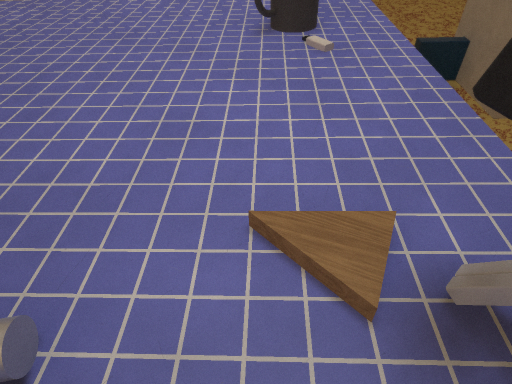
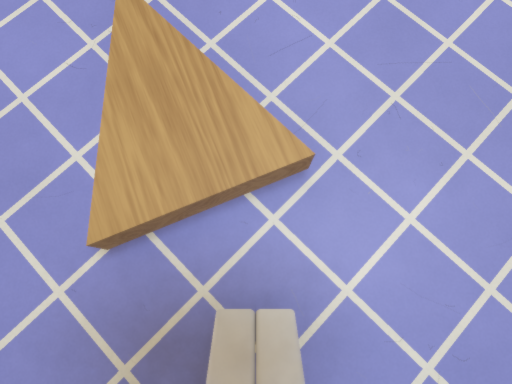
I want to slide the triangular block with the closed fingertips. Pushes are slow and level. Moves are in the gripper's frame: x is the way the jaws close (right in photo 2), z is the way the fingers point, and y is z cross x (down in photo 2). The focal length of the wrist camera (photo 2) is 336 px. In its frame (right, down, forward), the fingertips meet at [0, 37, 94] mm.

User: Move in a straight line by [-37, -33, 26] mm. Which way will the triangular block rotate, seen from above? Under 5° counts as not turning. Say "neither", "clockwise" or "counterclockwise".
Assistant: clockwise
